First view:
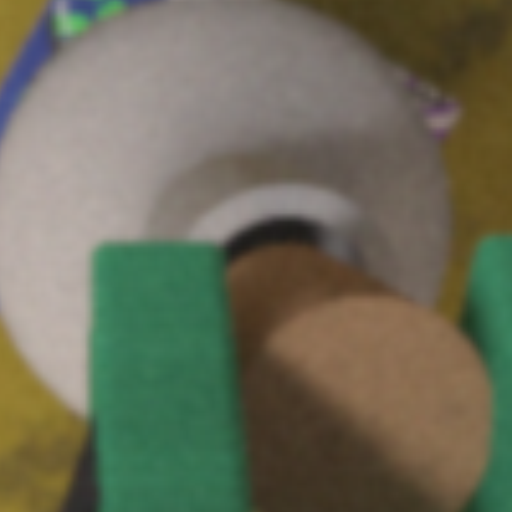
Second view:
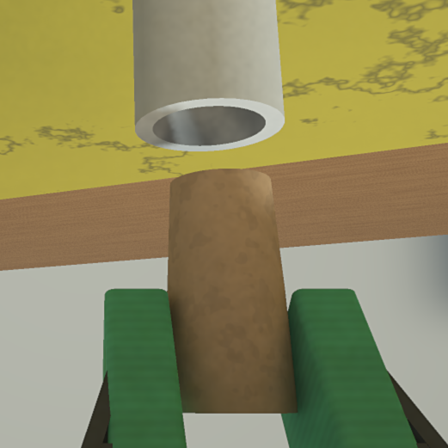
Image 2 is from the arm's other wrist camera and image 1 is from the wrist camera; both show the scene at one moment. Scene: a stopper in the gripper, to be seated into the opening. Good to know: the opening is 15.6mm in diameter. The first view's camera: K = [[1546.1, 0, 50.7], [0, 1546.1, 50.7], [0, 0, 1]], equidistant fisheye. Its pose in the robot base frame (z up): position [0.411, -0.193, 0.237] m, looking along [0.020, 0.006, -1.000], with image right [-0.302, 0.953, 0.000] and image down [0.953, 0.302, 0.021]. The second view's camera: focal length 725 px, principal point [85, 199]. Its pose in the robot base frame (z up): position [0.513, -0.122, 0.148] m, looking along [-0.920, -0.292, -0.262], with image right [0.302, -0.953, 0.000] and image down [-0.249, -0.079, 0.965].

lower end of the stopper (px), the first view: [287, 330]
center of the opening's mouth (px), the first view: [285, 308]
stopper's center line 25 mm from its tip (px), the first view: [347, 409]
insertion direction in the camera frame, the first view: [0.00, -0.02, 1.00]
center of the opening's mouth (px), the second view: [208, 127]
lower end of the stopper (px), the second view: [219, 183]
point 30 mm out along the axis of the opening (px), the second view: [218, 346]
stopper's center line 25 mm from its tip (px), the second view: [229, 371]
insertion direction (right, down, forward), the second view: [0.00, -0.97, 0.26]
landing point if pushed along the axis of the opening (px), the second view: [216, 126]
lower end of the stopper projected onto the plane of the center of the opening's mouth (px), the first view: [272, 310]
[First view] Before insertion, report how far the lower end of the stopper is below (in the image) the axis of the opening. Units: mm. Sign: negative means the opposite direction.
0.2
